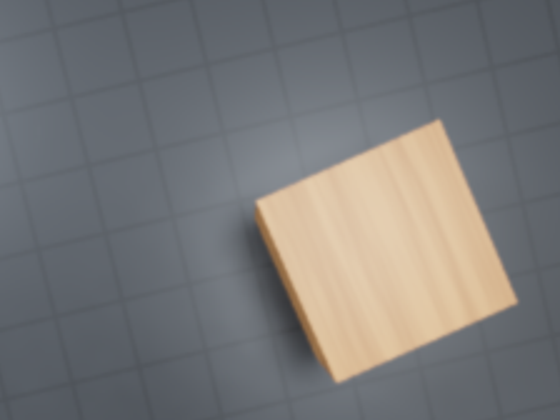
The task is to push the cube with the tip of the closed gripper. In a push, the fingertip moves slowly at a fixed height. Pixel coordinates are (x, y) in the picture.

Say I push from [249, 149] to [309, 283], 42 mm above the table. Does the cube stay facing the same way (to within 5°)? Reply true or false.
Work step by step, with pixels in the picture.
In the picture, it goes mostly down.
The center of mass is at [370, 255]. Projected to the push's height, it's at [377, 253].
The push's line passes left of the center of mass.
Pushing down, left of the center of mass, turns it counterclockwise.
Answer: false
